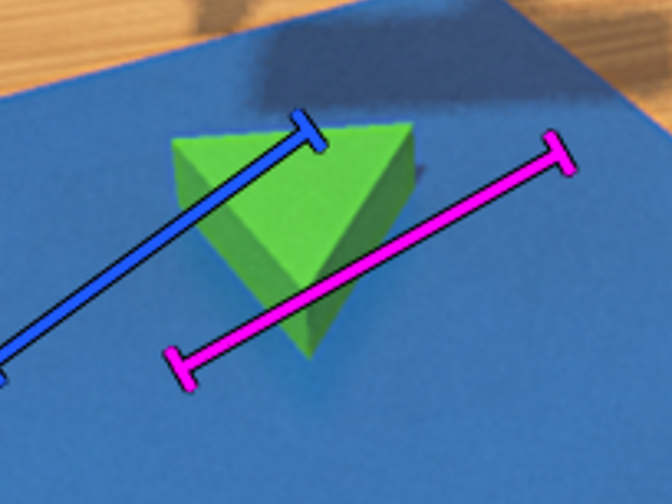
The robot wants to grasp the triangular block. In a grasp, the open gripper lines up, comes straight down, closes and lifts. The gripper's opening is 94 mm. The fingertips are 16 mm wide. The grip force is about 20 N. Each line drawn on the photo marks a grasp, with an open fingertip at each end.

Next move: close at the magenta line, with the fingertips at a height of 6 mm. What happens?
It's held firmly, and lifts cleanly.
